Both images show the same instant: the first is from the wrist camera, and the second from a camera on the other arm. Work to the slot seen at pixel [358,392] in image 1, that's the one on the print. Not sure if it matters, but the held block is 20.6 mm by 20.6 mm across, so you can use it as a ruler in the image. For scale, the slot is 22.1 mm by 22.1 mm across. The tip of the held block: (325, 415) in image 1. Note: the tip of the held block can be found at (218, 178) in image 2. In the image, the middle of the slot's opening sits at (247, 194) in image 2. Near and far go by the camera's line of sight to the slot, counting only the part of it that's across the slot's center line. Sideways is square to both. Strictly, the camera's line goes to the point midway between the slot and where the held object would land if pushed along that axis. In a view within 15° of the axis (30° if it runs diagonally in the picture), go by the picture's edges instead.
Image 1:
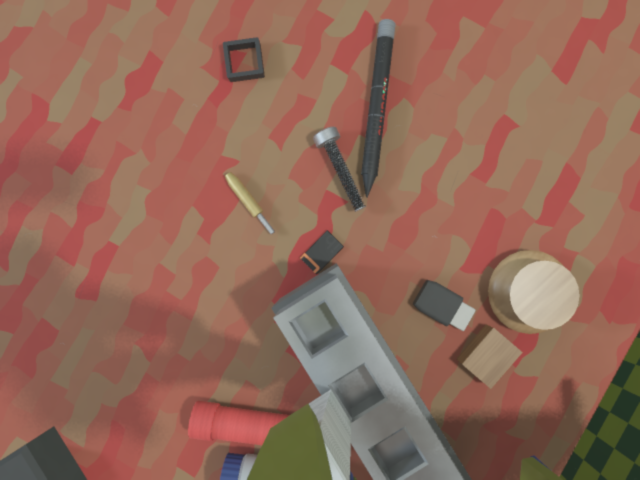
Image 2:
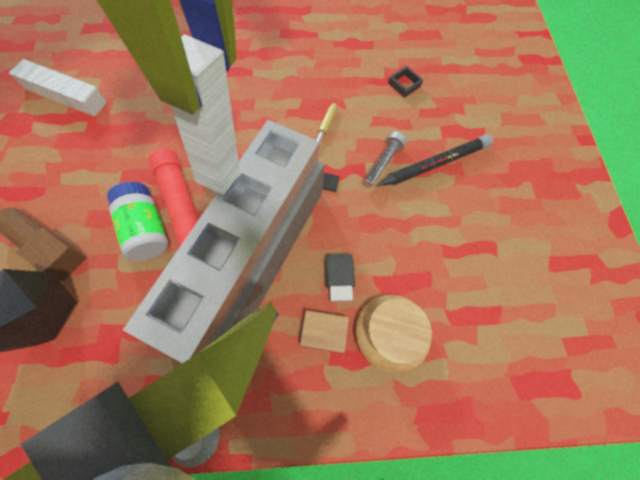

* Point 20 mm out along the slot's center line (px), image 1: (360, 405)
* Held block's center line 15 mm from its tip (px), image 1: (323, 422)
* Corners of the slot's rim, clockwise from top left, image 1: (331, 386), (364, 365), (385, 398), (352, 419)
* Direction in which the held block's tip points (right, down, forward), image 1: [0.08, 0.16, 0.98]
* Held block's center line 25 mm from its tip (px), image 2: (212, 153)
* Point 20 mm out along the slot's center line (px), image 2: (242, 178)
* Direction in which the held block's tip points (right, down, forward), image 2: [-0.12, 0.47, 0.88]
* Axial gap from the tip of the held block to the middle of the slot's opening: 3.3 mm
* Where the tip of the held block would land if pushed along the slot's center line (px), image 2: (219, 181)
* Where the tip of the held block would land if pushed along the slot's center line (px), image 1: (325, 413)

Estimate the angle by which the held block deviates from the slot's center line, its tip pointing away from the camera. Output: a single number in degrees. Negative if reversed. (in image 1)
8

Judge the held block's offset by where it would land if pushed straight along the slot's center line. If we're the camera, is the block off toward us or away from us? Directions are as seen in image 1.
away from us

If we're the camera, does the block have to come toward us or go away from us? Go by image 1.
toward us

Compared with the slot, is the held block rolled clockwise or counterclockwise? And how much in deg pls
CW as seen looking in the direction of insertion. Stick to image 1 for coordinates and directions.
1 deg counterclockwise
